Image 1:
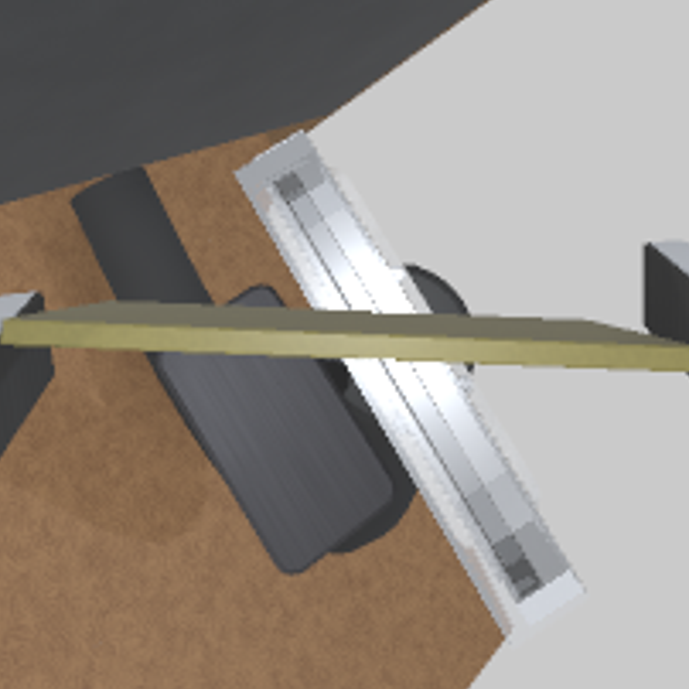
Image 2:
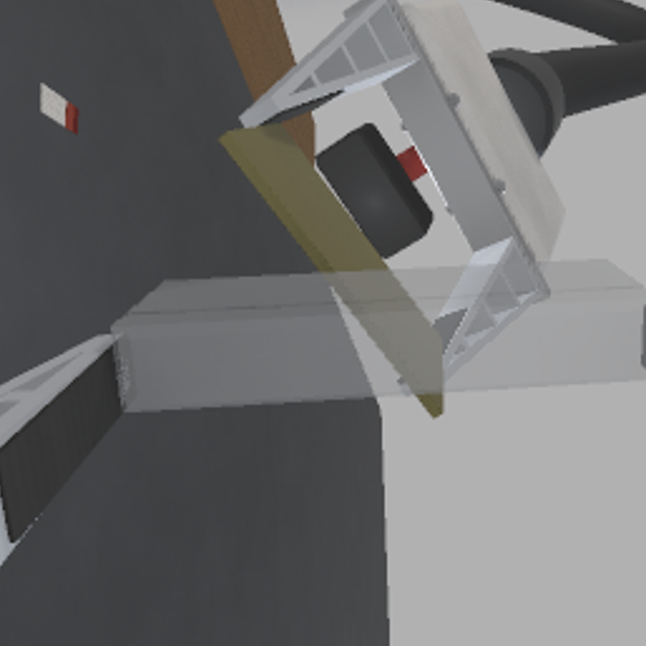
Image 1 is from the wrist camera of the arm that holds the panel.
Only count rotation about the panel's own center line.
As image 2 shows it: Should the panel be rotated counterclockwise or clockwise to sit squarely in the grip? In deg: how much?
7 deg clockwise
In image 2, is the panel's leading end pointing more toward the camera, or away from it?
toward
